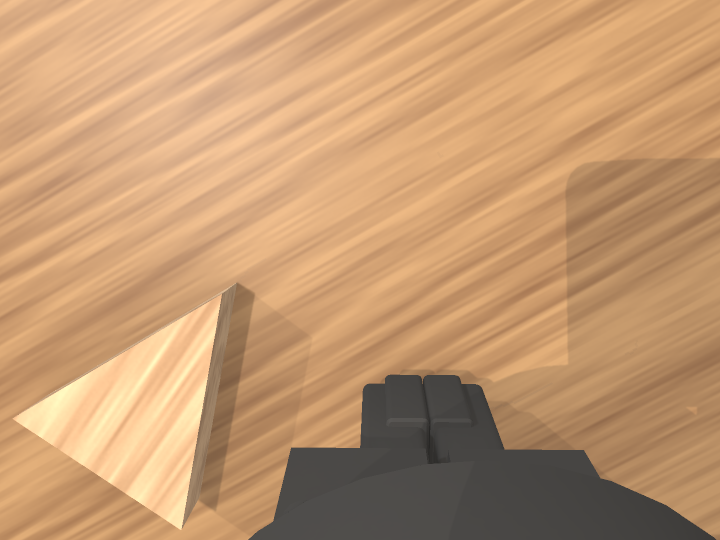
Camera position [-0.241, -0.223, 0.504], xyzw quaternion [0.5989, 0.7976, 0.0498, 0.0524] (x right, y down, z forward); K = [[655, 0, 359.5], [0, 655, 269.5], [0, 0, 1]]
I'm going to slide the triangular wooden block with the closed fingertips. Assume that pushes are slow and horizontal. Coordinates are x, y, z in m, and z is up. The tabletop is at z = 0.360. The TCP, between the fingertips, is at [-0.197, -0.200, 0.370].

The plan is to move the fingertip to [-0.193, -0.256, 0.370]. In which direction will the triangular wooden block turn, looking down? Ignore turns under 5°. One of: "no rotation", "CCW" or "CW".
CCW

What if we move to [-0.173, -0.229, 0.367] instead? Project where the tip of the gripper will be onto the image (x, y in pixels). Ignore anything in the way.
[263, 464]
